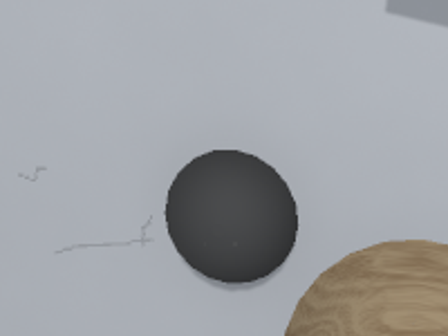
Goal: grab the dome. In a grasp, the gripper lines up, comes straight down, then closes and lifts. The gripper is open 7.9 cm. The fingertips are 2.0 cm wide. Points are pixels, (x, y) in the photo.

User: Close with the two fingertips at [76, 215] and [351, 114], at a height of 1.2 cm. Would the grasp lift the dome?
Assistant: No.
